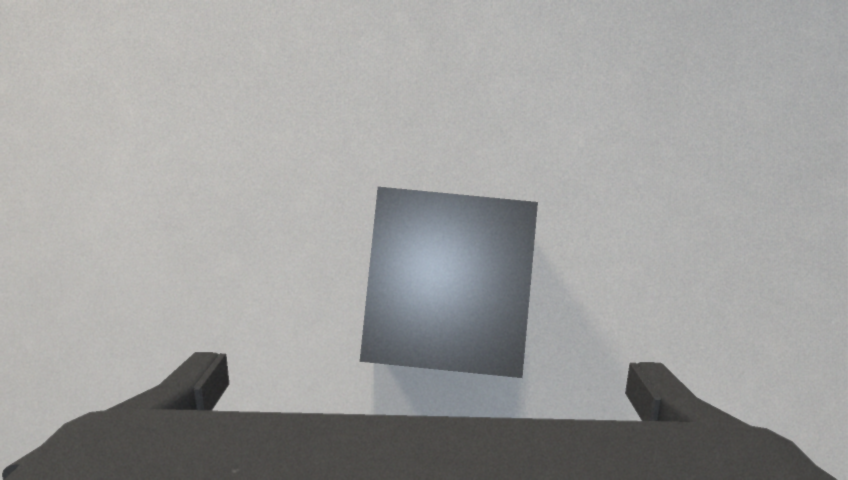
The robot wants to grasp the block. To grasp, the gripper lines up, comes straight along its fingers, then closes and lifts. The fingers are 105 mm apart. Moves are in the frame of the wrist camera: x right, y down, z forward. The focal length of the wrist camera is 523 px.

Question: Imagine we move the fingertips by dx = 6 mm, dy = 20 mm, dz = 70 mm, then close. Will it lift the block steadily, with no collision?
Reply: No.

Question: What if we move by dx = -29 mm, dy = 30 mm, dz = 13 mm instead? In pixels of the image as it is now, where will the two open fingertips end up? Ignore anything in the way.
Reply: [146, 460] and [509, 469]

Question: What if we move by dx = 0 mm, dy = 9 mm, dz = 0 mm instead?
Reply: [228, 401] and [626, 410]

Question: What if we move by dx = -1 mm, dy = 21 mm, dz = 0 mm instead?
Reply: [224, 446] and [621, 456]

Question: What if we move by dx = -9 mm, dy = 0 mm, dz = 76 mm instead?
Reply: [276, 323] and [533, 328]

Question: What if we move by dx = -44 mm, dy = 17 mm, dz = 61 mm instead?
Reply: [173, 372] and [449, 379]

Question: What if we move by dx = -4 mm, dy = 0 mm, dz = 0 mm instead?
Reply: [212, 368] and [610, 377]

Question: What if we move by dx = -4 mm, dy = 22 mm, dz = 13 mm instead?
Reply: [232, 431] and [595, 440]
